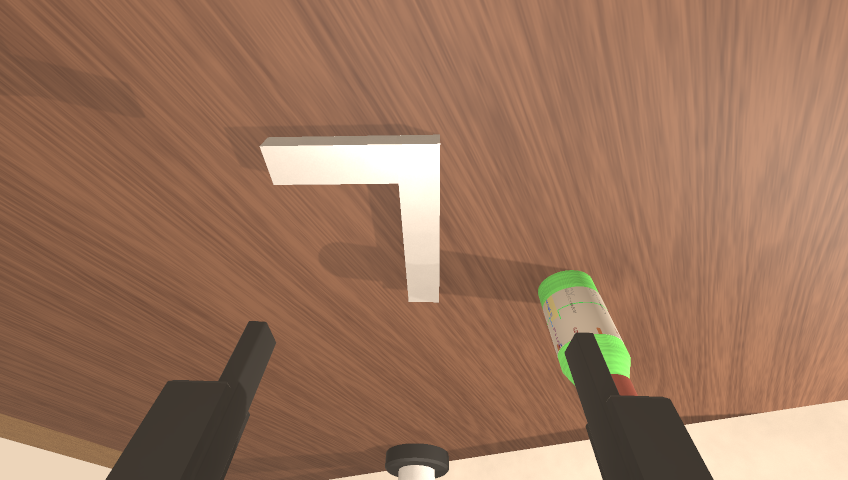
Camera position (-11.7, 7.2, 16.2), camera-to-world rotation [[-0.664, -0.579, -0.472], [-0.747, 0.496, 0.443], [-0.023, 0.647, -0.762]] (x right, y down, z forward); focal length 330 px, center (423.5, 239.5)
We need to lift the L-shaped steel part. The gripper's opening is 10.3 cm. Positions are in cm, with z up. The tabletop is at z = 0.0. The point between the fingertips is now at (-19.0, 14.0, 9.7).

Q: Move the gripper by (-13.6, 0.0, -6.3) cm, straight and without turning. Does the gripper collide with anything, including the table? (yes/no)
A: yes
